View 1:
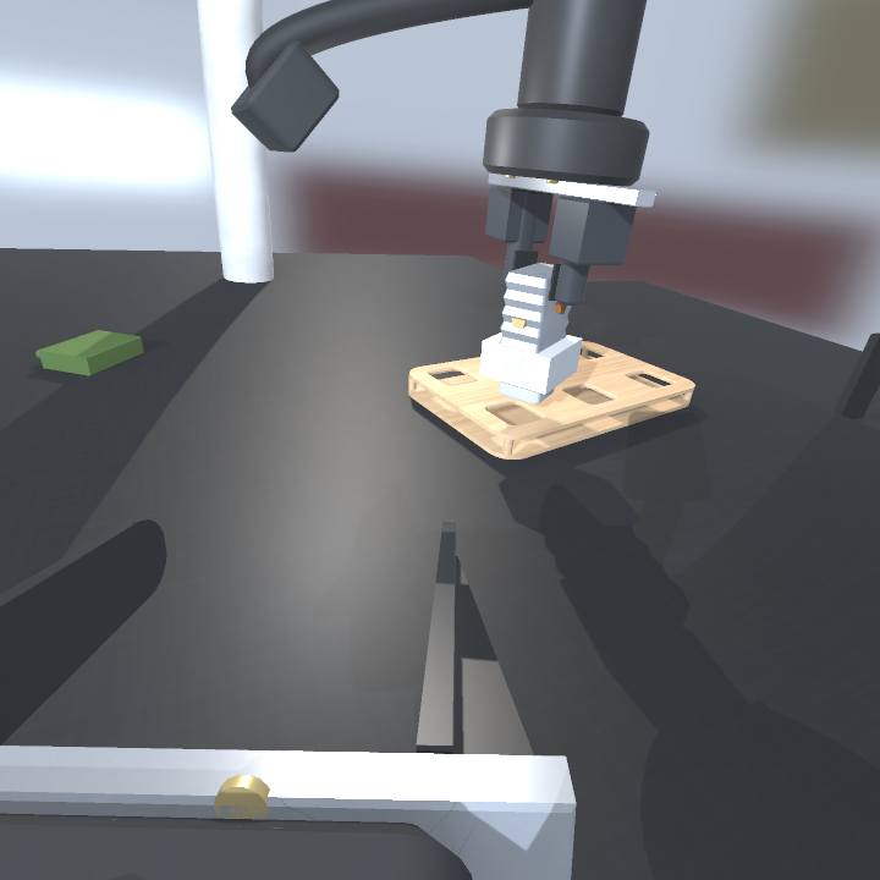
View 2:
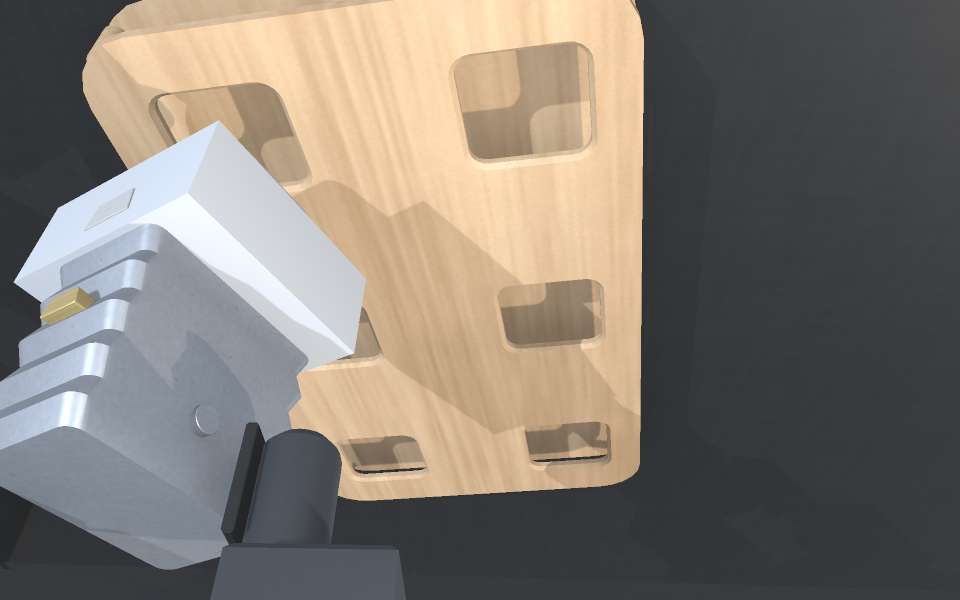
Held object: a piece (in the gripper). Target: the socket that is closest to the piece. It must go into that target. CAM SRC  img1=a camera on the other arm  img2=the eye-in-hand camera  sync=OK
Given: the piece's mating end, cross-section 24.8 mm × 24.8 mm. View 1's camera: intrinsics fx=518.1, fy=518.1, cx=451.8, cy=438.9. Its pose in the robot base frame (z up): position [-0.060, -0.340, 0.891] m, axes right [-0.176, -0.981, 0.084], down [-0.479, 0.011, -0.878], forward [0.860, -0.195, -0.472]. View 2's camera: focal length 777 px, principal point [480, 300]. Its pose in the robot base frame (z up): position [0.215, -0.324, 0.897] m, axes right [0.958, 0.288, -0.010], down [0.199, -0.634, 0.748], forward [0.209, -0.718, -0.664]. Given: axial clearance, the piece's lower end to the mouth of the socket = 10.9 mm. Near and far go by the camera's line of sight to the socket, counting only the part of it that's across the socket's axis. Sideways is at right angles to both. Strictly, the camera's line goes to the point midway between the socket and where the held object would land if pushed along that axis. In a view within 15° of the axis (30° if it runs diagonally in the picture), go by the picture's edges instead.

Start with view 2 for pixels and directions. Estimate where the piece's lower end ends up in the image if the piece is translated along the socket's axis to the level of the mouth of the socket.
[244, 170]
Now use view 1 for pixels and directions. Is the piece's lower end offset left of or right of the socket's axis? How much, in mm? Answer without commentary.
5 mm right
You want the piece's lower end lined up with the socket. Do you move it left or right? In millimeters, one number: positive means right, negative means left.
-5
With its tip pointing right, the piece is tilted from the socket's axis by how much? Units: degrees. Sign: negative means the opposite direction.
+2
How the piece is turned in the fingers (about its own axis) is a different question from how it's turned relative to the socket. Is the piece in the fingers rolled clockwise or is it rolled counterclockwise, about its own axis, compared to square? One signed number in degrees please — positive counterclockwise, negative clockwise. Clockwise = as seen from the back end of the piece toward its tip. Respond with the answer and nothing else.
+30
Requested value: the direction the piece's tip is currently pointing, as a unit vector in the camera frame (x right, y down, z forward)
[-0.05, 0.87, 0.49]
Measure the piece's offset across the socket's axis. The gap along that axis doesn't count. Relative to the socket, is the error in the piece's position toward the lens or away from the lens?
Away from the lens
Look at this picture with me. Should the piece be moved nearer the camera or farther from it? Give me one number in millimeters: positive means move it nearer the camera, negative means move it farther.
+4 mm
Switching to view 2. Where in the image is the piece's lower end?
[232, 205]
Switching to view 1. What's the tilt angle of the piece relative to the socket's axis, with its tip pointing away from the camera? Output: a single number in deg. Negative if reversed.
+1
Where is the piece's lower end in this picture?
[526, 392]
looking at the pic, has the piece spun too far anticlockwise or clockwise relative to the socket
anticlockwise
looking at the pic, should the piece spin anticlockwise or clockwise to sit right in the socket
clockwise
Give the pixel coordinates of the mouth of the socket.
[514, 412]
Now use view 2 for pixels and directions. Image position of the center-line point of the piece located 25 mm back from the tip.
[200, 294]
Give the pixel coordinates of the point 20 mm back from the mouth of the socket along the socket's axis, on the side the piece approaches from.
[210, 211]
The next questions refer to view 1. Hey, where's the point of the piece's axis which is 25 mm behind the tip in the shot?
[532, 350]
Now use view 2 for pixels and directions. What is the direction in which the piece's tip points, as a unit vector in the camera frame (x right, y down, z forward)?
[0.01, -0.72, 0.69]
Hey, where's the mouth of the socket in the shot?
[233, 145]
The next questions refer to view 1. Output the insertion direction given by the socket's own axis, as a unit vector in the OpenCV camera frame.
[-0.08, 0.88, 0.47]
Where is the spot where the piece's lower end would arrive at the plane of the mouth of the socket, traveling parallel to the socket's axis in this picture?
[523, 410]
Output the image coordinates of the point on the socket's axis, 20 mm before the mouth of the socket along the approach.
[520, 379]
